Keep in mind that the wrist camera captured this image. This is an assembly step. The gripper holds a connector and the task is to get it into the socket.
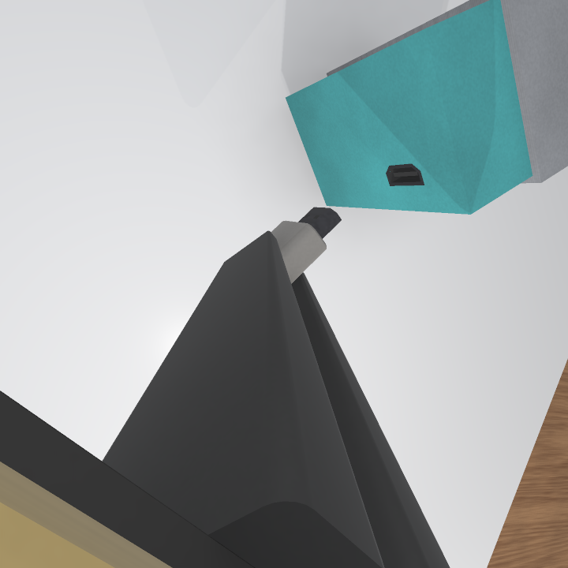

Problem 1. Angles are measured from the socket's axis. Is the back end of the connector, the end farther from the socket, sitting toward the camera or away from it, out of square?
Away from it
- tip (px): [326, 212]
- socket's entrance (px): [403, 175]
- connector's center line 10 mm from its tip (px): [302, 235]
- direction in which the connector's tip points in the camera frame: [0.71, -0.69, 0.16]
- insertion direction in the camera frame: [0.83, -0.49, 0.27]
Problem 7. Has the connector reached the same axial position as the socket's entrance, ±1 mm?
no
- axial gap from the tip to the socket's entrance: 29.1 mm
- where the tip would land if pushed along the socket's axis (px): [400, 171]
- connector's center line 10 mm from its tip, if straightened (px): [298, 228]
